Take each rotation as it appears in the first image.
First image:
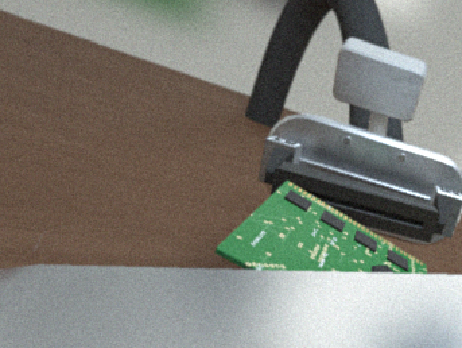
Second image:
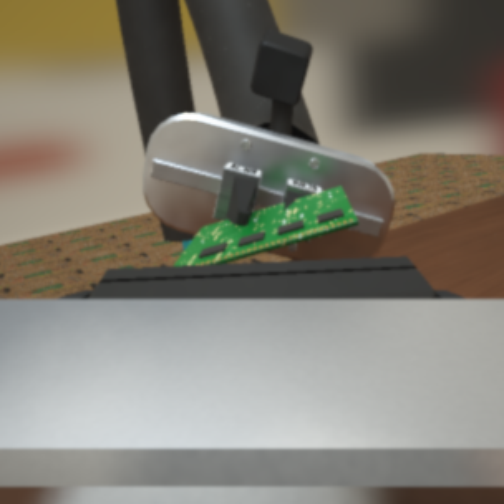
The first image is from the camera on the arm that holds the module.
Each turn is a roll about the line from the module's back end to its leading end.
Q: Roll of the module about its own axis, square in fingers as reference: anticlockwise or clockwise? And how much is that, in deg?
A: Clockwise, 31.5°
